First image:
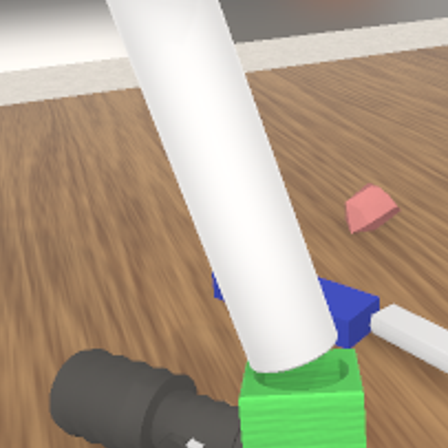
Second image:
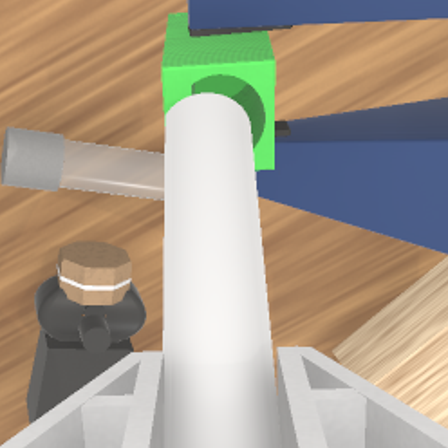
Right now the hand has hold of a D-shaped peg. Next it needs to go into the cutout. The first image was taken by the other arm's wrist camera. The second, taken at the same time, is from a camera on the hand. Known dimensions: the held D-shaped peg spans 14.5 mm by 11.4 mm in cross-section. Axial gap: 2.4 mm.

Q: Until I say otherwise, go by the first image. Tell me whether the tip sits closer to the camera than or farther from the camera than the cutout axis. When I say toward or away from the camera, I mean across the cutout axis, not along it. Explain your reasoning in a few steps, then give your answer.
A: The first image: tip at (294,351), cutout at (301,370)
The second image: tip at (205,131), cutout at (219,120)
Let g be the gap along the axis, d the offset away from the first image's camera, and s the offset to the right in the first image
s ≈ -0.8 mm
In the first image it looks 3.1 mm out along the axis: 0.92 g + 0.38 d = 3.1
In the second image it looks -2.3 mm across the axis (right is positive): -1.0 d - 0.01 s = -2.3
Solving: g = 2.4 mm, d = 2.3 mm
=> Farther

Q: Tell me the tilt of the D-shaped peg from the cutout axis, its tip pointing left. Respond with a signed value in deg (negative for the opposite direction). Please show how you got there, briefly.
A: Tip at (294,351)
50 mm back along its center line: (175,34)
If it were straight, that would be at (272,12)
The difference has a component of 98.1 px left
At about 7.18 px/mm, that's 98.1 / 7.18 = 13.7 mm
Its back end leans asin(13.7 / 50) = 16° that way, so its tip points right
=> -16

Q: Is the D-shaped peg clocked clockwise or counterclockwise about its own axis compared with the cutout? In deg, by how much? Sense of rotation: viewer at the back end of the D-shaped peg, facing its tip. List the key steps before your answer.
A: Across its tip, its midline runs from (254,371) to (333,331)
Matched to the cutout, that would run from (251,365) to (338,337)
So it's rolled about 25° counterclockwise
=> 25° counterclockwise

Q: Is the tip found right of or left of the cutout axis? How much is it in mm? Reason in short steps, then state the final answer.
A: Tip at (294,351), cutout at (301,370)
Gap along the axis ≈ 2.4 mm
Pushed straight in, it lands at (295,365)
Its miss has a component of 5.3 px left
Scale that way ≈ 6.43 px/mm
Offset = 5.3 / 6.43 = 0.8 mm
=> 0.8 mm left
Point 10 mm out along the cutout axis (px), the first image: (297,308)
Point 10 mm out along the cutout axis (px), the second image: (220,141)
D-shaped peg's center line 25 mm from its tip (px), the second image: (209,233)
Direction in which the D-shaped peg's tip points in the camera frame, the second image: [0.03, -0.76, 0.65]
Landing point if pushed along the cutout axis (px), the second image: (205,127)

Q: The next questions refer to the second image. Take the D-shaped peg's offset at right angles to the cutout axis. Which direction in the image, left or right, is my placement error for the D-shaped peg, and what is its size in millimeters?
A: Left, 2.3 mm

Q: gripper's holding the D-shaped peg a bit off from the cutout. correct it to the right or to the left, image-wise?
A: to the right
